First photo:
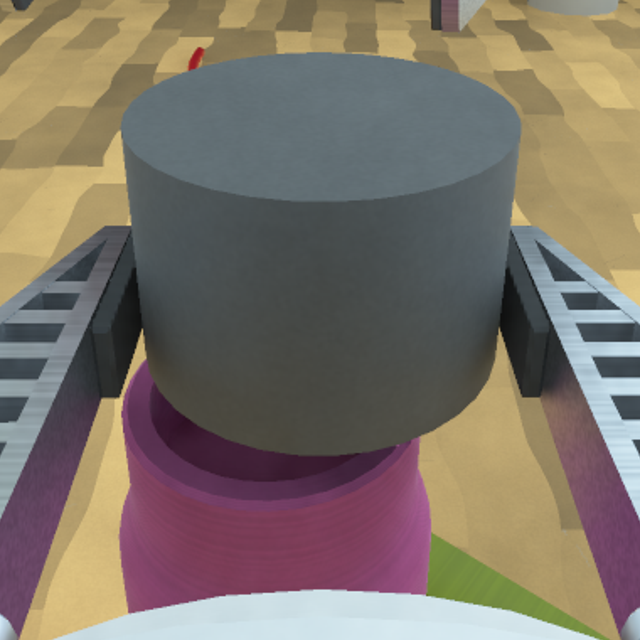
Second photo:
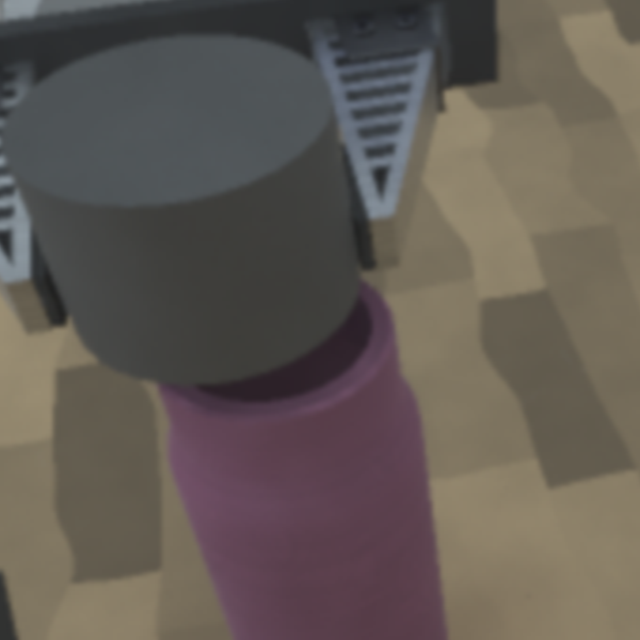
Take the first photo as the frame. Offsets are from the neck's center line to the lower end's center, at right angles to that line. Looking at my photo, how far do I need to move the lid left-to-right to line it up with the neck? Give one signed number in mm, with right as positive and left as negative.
-6.5 mm

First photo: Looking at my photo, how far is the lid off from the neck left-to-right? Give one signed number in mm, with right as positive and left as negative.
+6.5 mm

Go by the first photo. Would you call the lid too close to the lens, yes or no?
Yes

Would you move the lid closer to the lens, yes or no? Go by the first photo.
No
